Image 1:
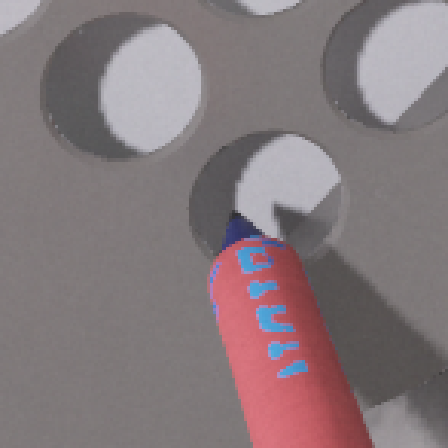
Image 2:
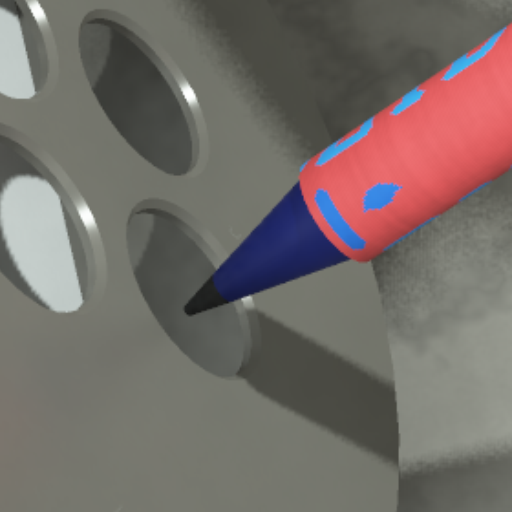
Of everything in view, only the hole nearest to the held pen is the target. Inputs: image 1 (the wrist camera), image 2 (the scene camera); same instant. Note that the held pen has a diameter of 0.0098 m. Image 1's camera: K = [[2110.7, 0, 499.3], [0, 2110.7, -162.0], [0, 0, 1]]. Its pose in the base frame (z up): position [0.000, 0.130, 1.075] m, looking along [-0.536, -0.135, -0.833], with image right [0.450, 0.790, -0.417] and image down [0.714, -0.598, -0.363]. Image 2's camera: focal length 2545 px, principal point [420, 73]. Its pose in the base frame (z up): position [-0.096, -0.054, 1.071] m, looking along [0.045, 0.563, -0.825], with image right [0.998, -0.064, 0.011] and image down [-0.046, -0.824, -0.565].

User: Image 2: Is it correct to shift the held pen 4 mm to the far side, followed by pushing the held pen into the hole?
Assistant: Yes. It's already straight, so go ahead.
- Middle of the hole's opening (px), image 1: [269, 205]
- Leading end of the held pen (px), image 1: [234, 214]
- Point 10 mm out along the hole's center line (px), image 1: [283, 245]
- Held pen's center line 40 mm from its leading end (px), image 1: [293, 390]
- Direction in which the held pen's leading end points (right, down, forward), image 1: [-0.25, -0.23, 0.94]
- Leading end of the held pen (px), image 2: [187, 311]
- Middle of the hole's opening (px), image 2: [195, 288]
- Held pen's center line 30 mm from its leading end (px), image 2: [463, 128]
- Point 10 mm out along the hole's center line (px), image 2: [284, 232]
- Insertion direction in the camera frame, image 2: [-0.79, 0.50, 0.35]
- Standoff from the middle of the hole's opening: 0 mm
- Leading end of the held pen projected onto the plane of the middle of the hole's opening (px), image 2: [186, 311]
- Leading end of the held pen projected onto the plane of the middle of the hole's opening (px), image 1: [234, 214]
